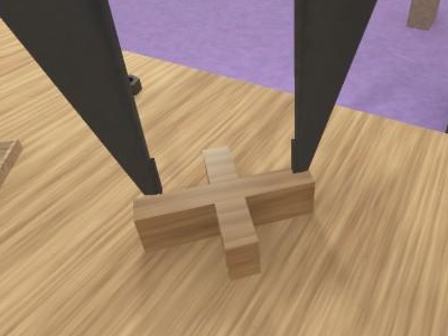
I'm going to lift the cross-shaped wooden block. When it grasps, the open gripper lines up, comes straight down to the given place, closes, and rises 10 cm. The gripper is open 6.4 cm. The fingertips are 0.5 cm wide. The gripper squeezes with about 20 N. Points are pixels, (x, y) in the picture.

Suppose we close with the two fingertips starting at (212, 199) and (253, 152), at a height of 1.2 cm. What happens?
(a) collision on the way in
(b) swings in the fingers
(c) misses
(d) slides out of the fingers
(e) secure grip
a
